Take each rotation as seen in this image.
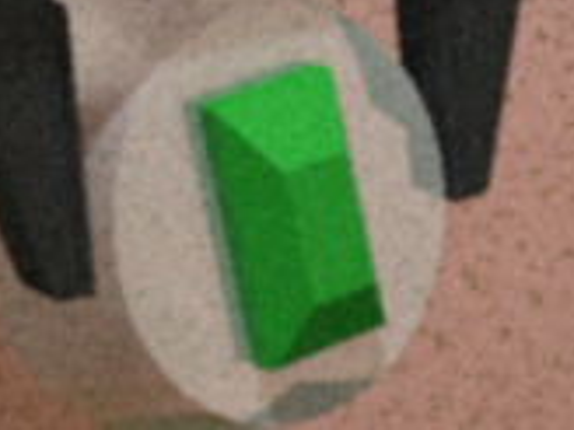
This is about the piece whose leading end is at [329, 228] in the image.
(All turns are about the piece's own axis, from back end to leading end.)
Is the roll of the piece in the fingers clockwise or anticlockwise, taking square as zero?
Anticlockwise

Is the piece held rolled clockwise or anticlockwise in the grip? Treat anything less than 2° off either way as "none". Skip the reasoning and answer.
Anticlockwise
